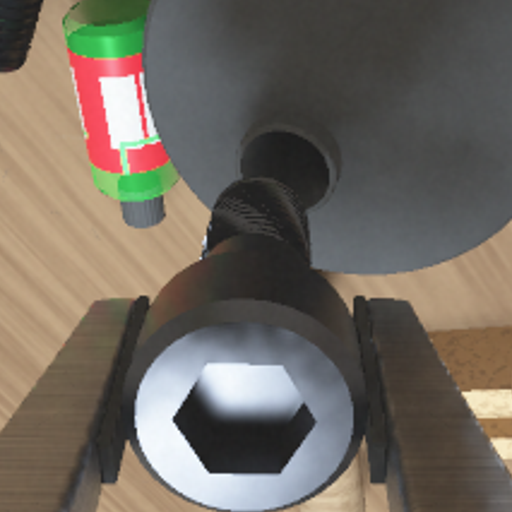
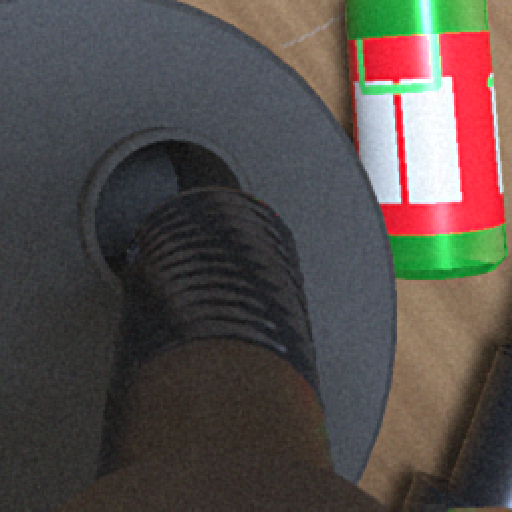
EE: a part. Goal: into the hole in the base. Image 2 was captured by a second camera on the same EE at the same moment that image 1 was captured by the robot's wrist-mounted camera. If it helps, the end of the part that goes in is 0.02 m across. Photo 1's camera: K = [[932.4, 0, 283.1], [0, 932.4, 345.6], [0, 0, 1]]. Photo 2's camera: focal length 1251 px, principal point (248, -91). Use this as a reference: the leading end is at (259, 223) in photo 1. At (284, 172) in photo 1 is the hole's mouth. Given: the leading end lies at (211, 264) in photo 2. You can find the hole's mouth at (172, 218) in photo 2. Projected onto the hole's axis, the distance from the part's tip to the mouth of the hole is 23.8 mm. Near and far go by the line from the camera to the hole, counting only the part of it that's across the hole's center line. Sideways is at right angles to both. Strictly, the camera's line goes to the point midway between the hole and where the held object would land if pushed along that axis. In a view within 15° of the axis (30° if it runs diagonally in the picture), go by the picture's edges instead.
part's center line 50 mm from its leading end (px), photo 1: (251, 325)
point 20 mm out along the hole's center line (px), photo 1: (260, 223)
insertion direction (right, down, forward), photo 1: [0.25, -0.65, 0.72]
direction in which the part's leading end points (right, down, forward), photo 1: [0.00, -0.43, 0.90]
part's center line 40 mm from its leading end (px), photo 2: (215, 481)
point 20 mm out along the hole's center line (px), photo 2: (209, 235)
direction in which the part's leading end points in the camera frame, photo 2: [-0.04, -0.16, 0.99]
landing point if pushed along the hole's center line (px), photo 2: (166, 239)
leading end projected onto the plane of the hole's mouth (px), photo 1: (288, 162)
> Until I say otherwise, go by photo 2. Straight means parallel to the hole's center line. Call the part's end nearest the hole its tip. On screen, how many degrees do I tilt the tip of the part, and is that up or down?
17.2°, down
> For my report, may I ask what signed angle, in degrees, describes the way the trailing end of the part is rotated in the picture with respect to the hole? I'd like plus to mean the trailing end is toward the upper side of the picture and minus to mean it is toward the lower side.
-17.2°
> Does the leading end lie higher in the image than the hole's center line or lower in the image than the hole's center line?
lower
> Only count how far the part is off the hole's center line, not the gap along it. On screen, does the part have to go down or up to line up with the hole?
Up
